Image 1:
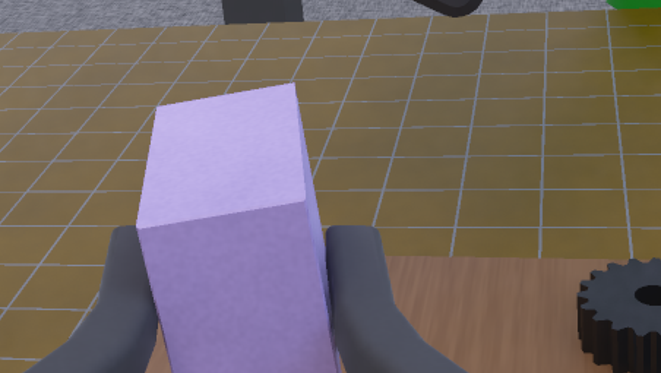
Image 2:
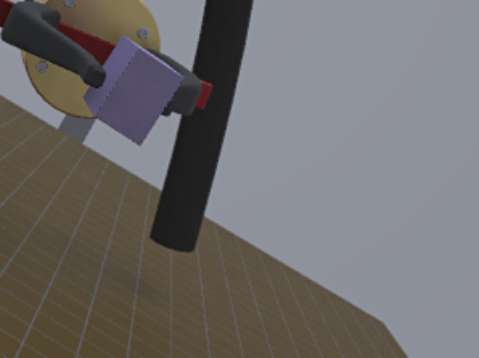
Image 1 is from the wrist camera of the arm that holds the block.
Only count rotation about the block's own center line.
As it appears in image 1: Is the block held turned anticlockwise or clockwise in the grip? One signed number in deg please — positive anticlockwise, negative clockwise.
+11
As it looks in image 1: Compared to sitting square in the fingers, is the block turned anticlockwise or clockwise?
Anticlockwise
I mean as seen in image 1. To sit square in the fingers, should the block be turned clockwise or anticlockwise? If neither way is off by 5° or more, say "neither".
Clockwise
